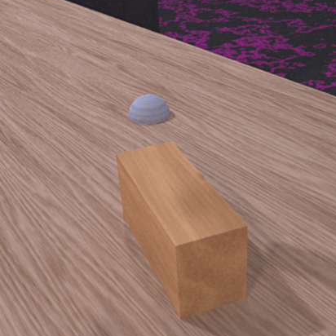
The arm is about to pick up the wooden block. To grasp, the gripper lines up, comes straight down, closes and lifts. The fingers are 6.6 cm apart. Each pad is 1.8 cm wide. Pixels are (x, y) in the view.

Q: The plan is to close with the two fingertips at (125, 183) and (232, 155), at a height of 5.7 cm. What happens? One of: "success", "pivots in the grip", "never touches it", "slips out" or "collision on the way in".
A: never touches it
